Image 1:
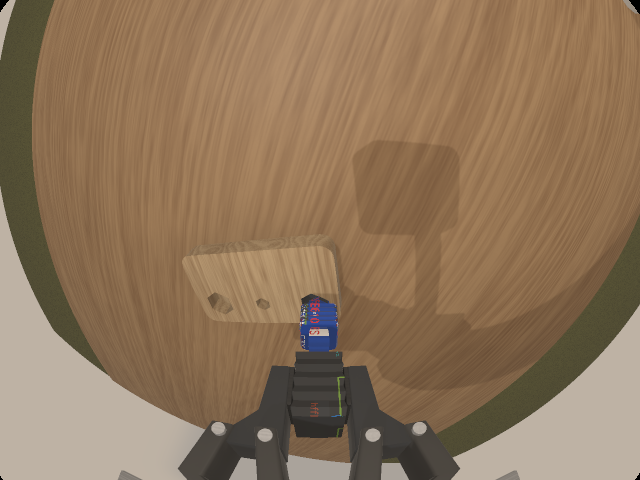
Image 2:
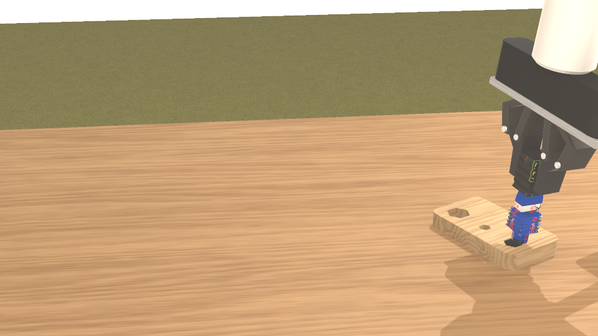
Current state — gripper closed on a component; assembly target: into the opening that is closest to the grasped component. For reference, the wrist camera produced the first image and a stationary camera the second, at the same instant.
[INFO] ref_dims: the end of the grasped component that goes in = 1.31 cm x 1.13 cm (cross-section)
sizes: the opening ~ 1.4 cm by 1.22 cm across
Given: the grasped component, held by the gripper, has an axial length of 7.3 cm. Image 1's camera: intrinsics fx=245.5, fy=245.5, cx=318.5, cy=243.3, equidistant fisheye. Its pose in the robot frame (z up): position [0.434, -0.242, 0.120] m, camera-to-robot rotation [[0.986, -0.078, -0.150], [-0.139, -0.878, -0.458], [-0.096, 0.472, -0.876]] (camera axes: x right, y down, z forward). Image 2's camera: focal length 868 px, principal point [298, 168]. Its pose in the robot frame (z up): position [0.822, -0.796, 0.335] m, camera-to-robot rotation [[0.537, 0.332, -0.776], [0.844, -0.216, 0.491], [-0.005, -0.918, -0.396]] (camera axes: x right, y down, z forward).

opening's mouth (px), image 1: [312, 303]
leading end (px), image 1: [318, 304]
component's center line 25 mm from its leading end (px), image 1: [318, 336]
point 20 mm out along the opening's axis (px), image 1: [308, 328]
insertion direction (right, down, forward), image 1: [0.10, -0.47, 0.88]
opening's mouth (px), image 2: [513, 242]
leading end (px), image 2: [518, 240]
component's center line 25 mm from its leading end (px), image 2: [525, 212]
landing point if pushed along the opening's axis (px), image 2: [518, 244]
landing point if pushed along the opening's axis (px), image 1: [319, 300]
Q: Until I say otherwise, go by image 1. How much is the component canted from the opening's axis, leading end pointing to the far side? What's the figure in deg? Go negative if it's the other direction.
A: 5
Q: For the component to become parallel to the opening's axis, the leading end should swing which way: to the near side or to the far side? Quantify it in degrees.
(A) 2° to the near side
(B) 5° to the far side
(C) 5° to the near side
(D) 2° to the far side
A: C
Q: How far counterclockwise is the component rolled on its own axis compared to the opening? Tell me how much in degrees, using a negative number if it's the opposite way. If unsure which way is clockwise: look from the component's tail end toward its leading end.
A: -8
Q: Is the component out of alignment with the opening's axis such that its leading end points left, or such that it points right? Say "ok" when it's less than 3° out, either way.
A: left
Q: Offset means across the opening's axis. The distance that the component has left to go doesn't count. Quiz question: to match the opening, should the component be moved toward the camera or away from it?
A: Away from it
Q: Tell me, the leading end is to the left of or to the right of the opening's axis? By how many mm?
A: 4 mm right
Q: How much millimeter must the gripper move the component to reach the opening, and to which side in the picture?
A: 4 mm to the left
